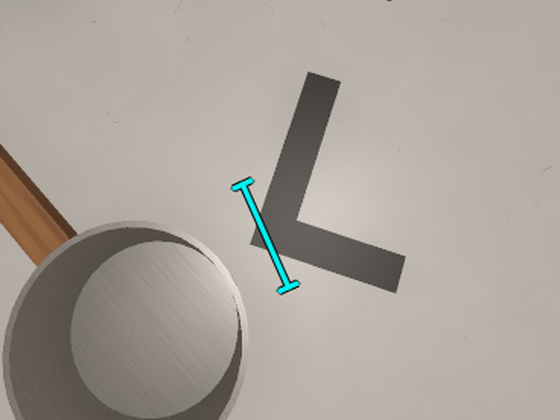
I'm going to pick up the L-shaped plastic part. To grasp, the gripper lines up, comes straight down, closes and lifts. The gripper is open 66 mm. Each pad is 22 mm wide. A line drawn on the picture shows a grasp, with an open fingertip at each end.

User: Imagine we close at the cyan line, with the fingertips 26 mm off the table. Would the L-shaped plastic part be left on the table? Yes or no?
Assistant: Yes
